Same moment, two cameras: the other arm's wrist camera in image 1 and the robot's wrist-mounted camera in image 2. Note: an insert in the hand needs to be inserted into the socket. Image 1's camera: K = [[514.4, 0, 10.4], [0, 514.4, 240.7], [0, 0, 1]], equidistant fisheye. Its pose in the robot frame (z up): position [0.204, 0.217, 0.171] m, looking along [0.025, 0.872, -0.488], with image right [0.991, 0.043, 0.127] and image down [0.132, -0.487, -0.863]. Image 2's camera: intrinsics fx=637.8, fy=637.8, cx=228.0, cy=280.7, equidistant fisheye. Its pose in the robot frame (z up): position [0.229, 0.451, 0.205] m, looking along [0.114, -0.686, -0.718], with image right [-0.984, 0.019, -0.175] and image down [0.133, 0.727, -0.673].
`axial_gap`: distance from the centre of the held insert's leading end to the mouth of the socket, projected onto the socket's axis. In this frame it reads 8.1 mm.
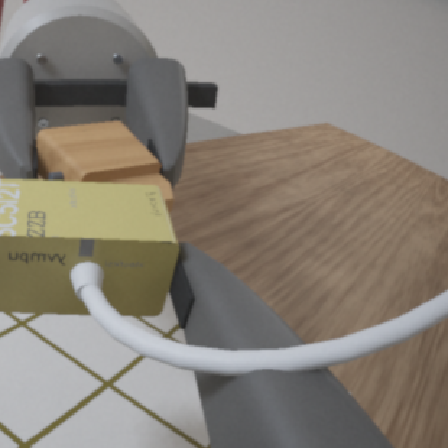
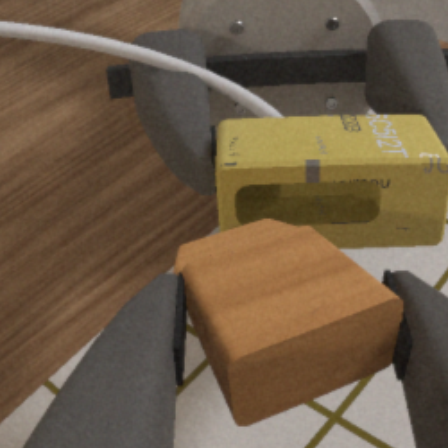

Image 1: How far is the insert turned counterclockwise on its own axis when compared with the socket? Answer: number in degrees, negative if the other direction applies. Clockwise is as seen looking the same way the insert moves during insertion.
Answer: 2
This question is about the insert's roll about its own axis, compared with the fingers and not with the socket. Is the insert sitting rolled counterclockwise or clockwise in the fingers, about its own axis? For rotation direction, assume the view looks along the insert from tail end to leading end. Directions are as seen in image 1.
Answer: Counterclockwise
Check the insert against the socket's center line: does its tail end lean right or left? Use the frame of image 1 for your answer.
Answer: Left
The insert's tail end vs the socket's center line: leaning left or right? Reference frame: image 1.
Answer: Left
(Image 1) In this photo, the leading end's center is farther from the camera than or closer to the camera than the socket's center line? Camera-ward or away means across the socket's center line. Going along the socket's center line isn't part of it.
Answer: Farther
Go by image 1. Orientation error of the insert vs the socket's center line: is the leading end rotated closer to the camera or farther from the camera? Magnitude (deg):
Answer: Farther, 6 degrees
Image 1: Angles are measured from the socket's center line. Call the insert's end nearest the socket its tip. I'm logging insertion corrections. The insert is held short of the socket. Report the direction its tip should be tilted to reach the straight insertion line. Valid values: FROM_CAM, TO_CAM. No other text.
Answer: TO_CAM
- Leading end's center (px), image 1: (143, 211)
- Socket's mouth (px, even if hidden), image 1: (82, 214)
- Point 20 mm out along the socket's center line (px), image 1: (78, 176)
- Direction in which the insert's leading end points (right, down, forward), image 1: [0.34, 0.58, -0.74]
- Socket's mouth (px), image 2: (308, 204)
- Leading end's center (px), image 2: (226, 241)
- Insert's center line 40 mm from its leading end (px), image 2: (315, 357)
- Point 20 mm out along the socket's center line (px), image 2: (317, 256)
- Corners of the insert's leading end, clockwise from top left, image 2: (177, 246), (270, 216), (271, 236), (181, 266)
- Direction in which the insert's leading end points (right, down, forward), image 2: [-0.39, -0.55, 0.74]
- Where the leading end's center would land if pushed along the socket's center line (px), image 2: (226, 221)
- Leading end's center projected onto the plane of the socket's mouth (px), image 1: (147, 227)
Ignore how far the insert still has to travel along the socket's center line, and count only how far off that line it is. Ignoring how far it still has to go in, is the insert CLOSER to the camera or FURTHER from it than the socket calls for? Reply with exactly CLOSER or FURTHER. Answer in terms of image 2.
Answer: FURTHER
